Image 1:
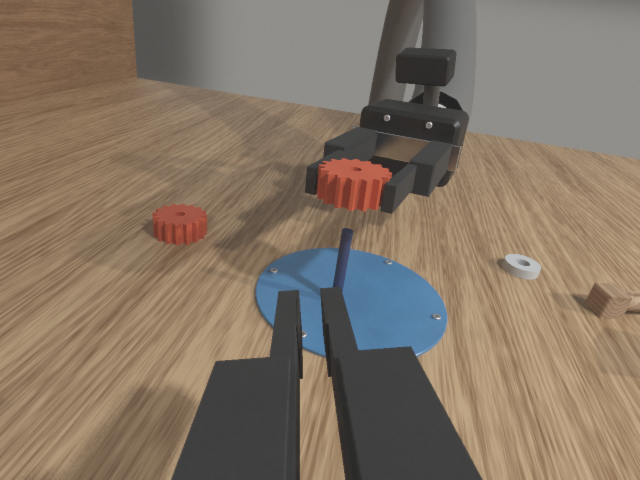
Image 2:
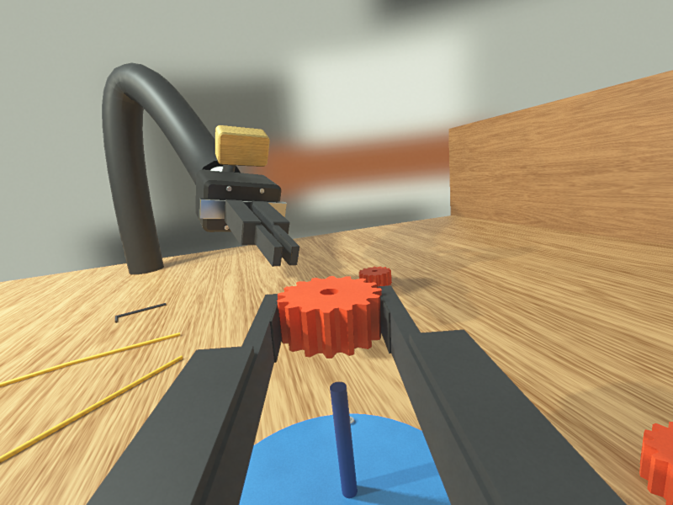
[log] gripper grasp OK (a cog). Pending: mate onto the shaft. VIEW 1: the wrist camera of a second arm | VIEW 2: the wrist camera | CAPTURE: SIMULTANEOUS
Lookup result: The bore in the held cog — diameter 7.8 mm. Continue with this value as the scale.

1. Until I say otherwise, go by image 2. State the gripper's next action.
Tilt the cog's tail end 2° to the left, pivoting on its leading end. Move the cog 3.8 mm nearer to the camera. Then push it straight on.
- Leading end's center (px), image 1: (351, 197)
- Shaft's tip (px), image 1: (347, 230)
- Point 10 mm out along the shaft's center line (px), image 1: (350, 216)
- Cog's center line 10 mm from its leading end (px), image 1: (353, 181)
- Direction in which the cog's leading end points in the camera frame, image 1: [-0.09, 0.89, 0.44]
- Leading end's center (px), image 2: (331, 331)
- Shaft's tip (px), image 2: (338, 386)
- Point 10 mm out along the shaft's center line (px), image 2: (335, 365)
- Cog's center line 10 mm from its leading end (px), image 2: (330, 309)
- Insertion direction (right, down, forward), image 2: [0.10, 0.97, 0.23]
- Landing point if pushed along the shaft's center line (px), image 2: (337, 381)
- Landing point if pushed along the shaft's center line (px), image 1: (345, 232)
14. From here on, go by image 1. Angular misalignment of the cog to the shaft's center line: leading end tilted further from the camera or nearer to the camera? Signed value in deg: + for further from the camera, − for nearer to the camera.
-1
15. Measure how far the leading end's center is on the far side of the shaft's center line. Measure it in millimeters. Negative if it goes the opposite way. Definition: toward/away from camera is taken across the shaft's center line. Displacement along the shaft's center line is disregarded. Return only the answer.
-3.6
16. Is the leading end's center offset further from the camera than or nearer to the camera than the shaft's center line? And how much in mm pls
Nearer, 3.6 mm
